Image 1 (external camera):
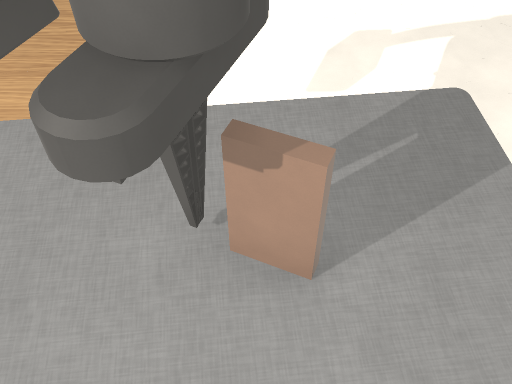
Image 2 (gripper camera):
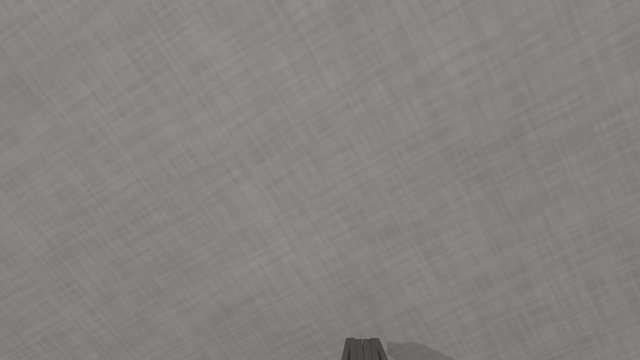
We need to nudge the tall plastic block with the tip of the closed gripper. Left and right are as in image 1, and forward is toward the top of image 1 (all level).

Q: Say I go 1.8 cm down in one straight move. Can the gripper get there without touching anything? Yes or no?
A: No
